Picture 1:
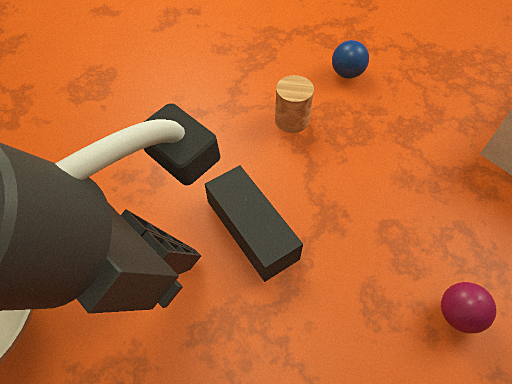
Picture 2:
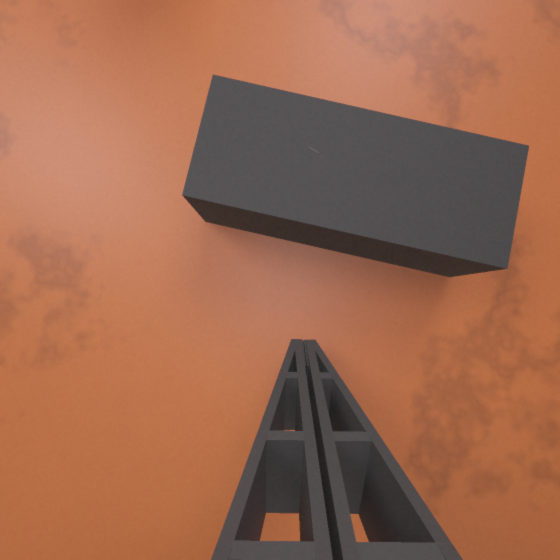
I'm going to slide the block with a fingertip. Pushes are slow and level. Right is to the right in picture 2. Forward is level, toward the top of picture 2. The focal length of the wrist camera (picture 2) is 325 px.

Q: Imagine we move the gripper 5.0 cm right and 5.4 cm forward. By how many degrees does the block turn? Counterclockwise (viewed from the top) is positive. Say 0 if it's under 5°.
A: 27

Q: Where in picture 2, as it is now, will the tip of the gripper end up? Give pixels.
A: (433, 214)

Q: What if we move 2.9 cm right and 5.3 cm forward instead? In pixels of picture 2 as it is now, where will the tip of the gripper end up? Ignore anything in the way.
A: (377, 215)

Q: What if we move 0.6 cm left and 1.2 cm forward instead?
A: (285, 324)

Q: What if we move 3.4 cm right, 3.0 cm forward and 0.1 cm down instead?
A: (390, 276)
